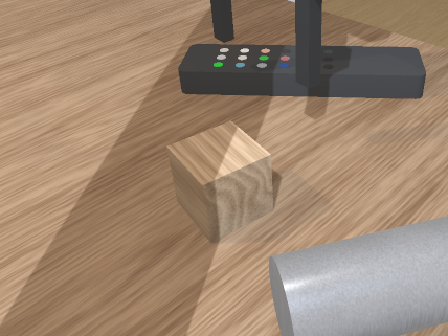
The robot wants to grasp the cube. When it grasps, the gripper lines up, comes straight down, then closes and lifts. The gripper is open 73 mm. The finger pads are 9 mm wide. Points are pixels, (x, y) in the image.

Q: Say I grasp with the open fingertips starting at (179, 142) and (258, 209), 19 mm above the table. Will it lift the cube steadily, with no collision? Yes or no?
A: Yes
